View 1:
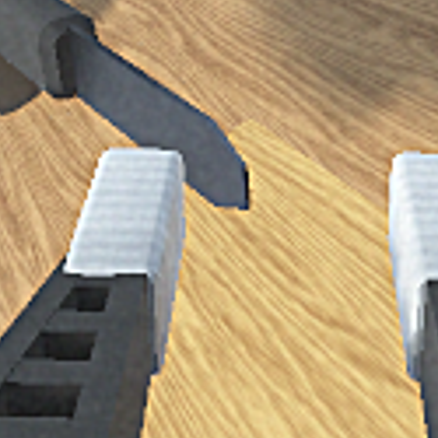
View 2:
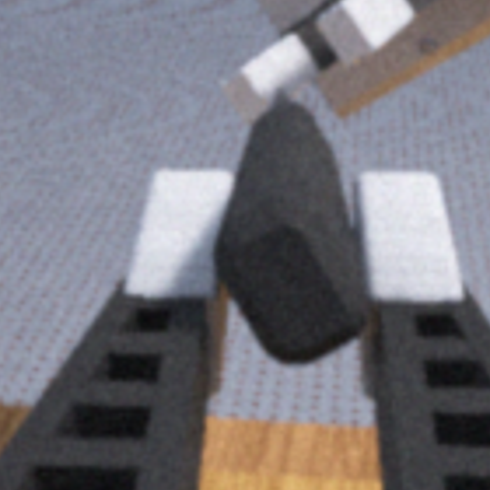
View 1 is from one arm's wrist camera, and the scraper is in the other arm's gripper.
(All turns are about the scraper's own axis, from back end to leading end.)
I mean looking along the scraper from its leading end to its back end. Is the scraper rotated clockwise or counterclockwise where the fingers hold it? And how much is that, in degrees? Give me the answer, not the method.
Clockwise, 31°
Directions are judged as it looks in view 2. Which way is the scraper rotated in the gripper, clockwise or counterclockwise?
Counterclockwise
